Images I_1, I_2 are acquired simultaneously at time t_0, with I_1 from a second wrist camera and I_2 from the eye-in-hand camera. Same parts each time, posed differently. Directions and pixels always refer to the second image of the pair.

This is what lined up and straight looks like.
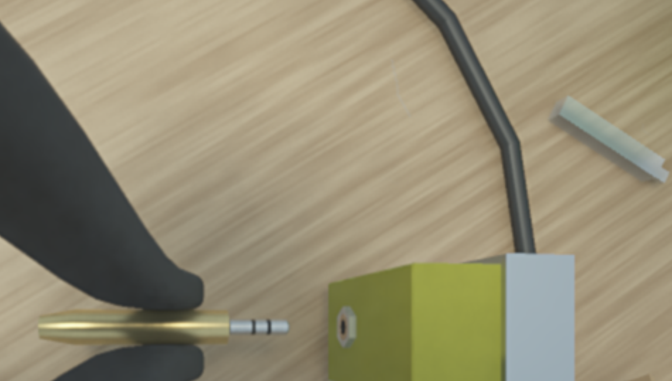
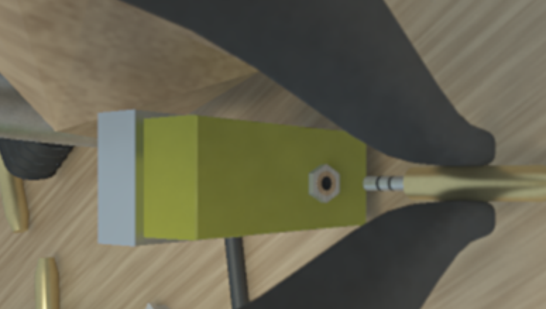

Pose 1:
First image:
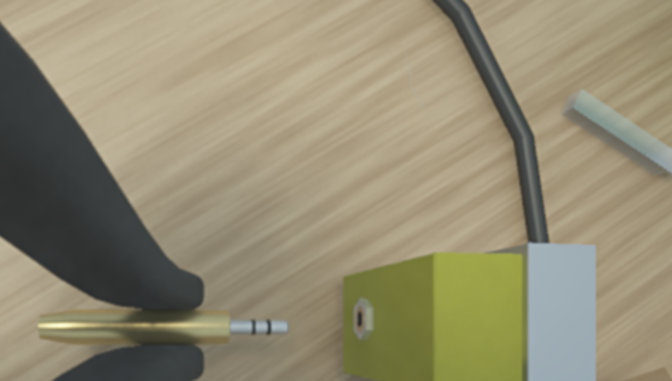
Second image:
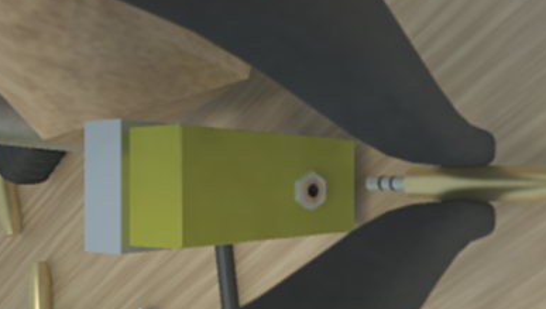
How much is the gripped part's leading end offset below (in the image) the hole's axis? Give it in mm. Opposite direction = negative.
-1.9

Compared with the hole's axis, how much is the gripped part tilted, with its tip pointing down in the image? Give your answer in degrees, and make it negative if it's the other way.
0
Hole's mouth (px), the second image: (313, 190)

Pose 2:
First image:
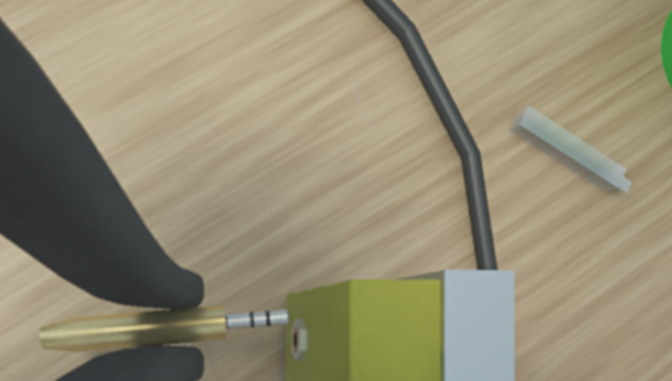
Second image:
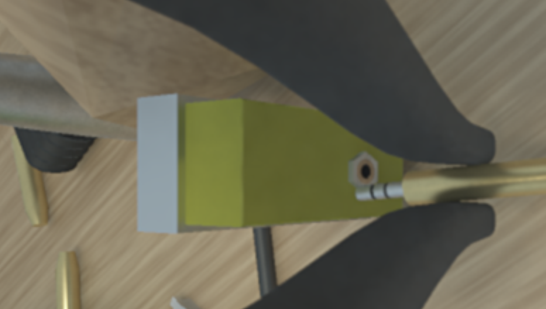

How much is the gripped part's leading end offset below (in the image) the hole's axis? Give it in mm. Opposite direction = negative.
5.1

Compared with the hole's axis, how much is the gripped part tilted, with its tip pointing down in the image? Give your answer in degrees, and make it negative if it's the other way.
5
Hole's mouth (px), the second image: (365, 171)

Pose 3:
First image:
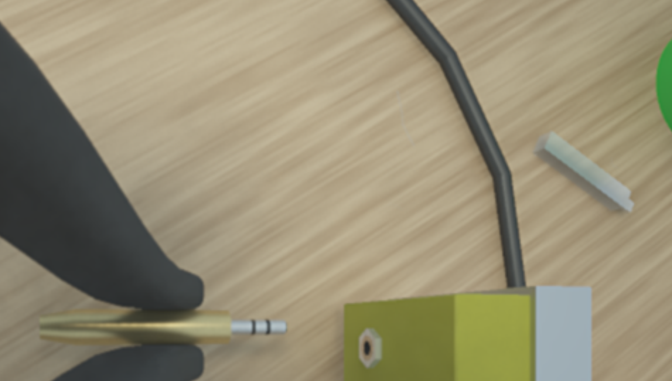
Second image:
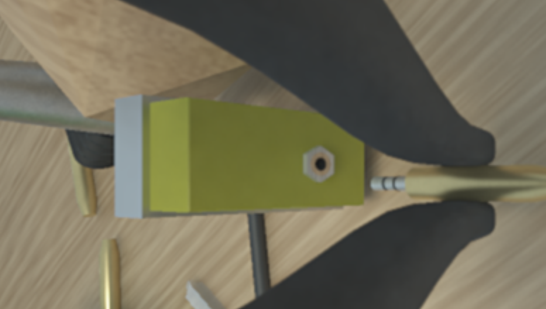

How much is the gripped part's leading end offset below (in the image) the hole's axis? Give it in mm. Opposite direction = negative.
5.1

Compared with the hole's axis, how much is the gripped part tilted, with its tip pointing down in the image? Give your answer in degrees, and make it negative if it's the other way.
0
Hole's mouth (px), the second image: (320, 164)

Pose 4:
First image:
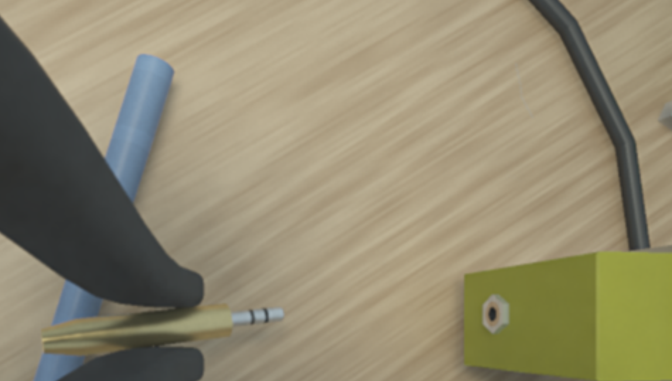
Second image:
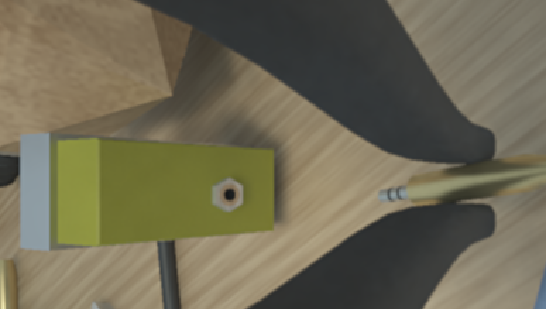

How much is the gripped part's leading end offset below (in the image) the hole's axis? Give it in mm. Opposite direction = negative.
-0.1

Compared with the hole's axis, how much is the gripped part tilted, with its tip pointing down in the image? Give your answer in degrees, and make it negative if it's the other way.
6
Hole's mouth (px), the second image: (229, 194)
